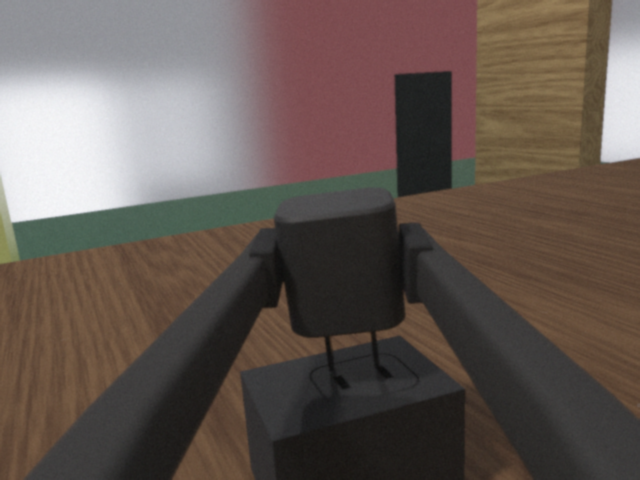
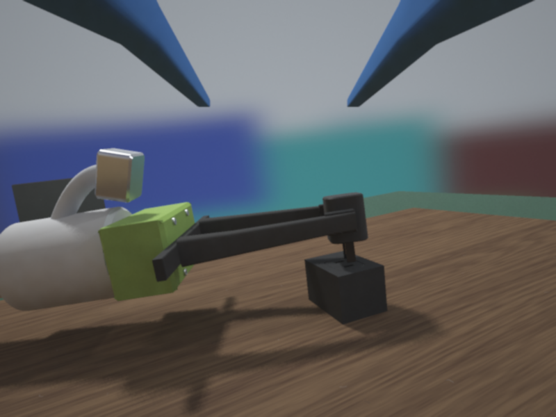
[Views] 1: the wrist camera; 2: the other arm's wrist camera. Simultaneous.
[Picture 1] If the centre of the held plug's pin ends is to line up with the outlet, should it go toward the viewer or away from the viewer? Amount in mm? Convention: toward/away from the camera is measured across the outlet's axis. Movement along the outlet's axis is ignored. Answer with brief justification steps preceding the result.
Picture 1: tip at [353, 363], outlet at [363, 377]
Picture 2: tip at [350, 260], outlet at [344, 263]
Let g be the gap along the axis, d the offset away from picture 1's camera, and s the offset to the right in picture 1
s ≈ -2.4 mm
In picture 1 it looks 3.8 mm out along the axis: 0.87 g + 0.49 d = 3.8
In picture 2 it looks 4.5 mm across the axis (right is positive): 0.99 d + 0.12 s = 4.5
Solving: g = 1.6 mm, d = 4.8 mm
=> 4.8 mm toward

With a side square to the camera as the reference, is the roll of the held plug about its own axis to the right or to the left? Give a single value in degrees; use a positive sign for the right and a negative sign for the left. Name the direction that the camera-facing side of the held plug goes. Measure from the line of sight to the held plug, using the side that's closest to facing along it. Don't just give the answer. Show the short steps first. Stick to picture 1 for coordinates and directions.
Across its tip, its midline runs from [329, 366] to [378, 361]
Square to the camera, that would run from [329, 366] to [378, 360]
So it's rolled about 2° to the left
=> -2

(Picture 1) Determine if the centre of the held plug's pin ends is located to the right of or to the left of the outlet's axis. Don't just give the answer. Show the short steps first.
Tip at [353, 363], outlet at [363, 377]
Gap along the axis ≈ 1.6 mm
Pushed straight in, it lands at [354, 368]
Its miss has a component of 8.6 px to the left
Scale that way ≈ 3.58 px/mm
Offset = 8.6 / 3.58 = 2.4 mm
=> left

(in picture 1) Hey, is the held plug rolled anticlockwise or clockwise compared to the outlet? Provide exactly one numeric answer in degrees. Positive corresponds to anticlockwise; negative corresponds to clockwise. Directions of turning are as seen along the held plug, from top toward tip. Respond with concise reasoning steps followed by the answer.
Across its tip, its midline runs from [329, 366] to [378, 361]
Matched to the outlet, that would run from [330, 370] to [376, 356]
So it's rolled about 21° clockwise
=> -21

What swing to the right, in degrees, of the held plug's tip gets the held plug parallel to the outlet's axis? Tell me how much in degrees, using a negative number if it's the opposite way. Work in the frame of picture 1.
-4

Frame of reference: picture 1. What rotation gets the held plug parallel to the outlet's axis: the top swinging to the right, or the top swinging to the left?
right
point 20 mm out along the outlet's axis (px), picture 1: [360, 309]
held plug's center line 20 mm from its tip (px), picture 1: [345, 298]
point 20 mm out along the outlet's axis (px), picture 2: [341, 236]
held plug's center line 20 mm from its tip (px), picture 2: [346, 232]
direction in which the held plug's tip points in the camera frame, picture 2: [0.14, 0.99, 0.08]
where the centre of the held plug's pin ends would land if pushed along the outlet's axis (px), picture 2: [350, 262]
